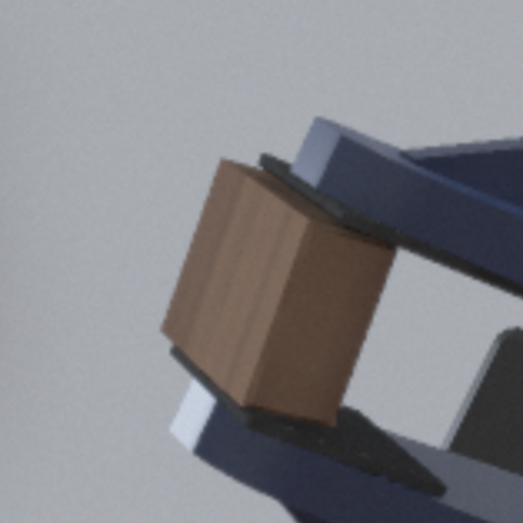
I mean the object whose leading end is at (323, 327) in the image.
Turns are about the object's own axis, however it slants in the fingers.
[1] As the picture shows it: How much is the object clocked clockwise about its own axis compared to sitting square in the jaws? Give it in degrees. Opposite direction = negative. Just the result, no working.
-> -6.1
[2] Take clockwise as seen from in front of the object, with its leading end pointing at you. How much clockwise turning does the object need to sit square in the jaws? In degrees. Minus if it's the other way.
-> 6.1
